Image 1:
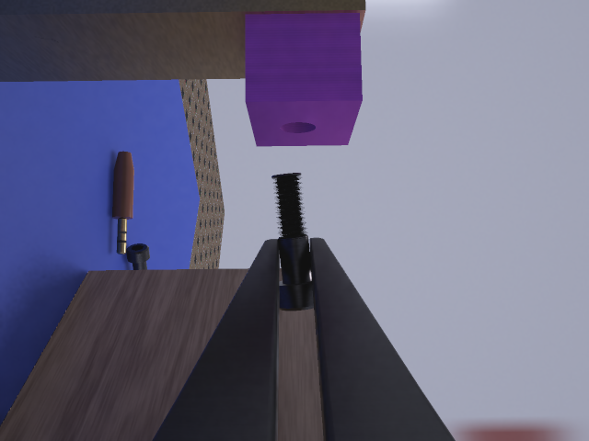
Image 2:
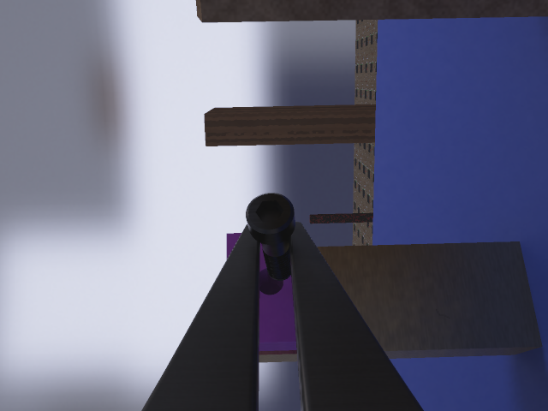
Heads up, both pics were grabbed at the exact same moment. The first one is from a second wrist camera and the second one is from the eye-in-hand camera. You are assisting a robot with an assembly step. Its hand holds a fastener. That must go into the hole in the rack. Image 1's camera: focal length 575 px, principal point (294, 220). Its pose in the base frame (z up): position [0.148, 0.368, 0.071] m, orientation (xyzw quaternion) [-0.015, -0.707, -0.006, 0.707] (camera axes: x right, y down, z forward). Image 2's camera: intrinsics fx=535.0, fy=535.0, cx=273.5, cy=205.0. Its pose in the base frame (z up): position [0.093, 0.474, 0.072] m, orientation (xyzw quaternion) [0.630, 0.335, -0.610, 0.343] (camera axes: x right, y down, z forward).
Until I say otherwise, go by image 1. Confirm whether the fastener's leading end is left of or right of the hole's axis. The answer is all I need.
left
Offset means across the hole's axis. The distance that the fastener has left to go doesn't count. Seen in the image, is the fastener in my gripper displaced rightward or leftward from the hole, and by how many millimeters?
Leftward, 2.4 mm
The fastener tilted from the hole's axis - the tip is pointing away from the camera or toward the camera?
toward
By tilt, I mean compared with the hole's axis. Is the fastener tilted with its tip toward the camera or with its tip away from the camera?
It's tilted 10° with its tip toward the camera.
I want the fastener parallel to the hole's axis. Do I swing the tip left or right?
right
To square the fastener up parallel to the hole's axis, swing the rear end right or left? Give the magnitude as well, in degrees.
5° left
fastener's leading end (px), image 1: (286, 174)
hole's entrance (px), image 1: (298, 127)
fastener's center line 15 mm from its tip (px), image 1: (294, 252)
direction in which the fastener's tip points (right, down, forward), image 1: [-0.10, -0.99, -0.03]
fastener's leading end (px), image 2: (280, 269)
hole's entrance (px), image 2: (269, 281)
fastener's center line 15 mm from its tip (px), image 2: (274, 237)
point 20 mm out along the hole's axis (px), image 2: (270, 257)
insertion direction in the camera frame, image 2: [-0.01, 0.38, 0.92]
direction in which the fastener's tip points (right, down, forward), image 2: [0.09, 0.54, 0.84]
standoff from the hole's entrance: 9.0 mm
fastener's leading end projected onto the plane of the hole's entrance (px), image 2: (279, 279)
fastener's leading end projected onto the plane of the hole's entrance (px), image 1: (285, 128)
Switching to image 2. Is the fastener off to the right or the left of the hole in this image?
The right
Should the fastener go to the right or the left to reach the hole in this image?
The left
